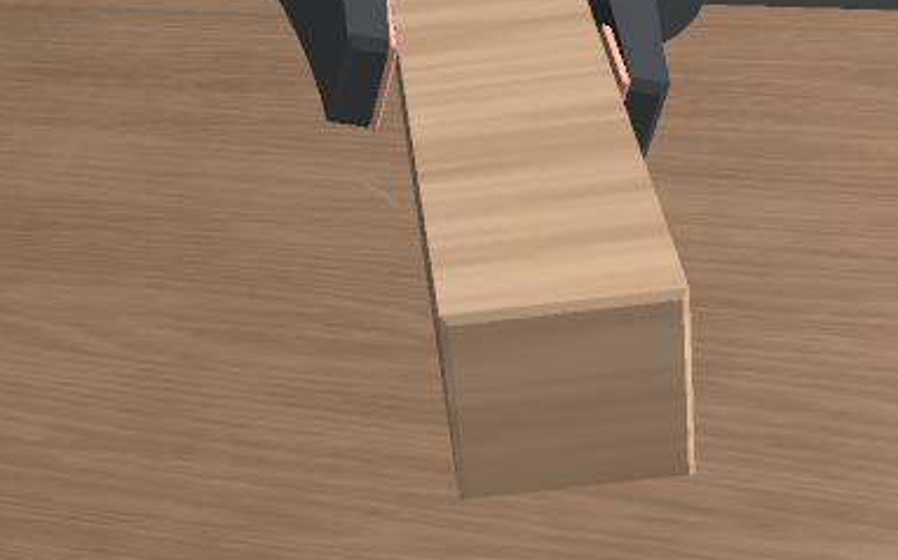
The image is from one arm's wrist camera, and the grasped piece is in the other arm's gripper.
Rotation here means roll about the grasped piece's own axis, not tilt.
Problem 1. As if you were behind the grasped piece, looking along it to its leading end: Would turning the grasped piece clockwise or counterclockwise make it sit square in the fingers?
counterclockwise

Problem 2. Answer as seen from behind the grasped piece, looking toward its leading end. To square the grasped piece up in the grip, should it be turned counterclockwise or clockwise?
counterclockwise

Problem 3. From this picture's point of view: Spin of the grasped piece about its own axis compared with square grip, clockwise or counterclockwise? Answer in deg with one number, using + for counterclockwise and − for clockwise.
18

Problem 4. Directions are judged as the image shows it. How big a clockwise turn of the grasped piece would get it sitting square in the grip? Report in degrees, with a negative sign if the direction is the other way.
18
